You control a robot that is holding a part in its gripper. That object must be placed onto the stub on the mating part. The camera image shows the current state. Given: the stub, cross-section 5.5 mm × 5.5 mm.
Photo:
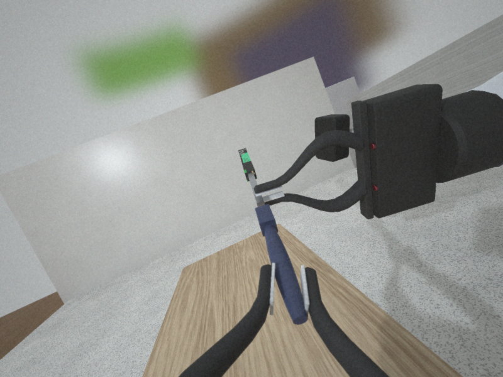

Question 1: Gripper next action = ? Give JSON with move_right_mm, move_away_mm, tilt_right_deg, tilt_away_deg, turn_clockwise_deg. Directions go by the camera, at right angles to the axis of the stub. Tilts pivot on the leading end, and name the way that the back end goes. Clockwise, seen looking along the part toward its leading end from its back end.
{"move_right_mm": 0.0, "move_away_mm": 0.1, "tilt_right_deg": 0, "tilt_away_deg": 0, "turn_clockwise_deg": 0}
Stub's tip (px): (261, 205)
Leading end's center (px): (263, 211)
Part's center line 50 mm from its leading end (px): (280, 260)
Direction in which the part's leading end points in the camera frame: [-0.12, -0.39, 0.91]
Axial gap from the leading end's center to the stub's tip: 10 mm
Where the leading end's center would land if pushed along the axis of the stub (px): (261, 205)
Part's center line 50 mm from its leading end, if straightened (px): (280, 260)
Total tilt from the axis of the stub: 0.1 deg
